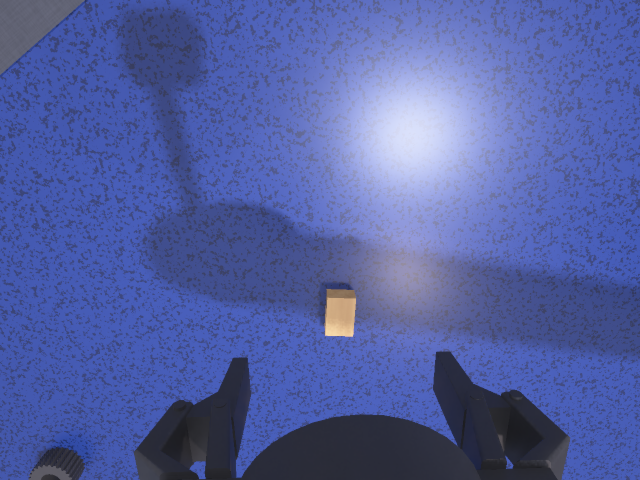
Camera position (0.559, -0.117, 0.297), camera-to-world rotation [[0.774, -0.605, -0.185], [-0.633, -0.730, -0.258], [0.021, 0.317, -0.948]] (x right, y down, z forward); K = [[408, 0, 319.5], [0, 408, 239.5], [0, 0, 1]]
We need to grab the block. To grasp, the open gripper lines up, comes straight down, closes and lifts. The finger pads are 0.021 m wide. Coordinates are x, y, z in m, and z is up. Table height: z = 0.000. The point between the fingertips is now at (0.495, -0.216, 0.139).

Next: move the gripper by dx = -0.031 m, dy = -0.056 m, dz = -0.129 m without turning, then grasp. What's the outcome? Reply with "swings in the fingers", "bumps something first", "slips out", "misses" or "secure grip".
secure grip

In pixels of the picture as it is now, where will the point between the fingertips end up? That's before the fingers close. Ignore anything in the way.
(343, 339)

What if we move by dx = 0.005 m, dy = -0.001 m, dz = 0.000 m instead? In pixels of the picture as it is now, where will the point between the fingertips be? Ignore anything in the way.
(353, 369)

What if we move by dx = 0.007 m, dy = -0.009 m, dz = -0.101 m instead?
(347, 285)
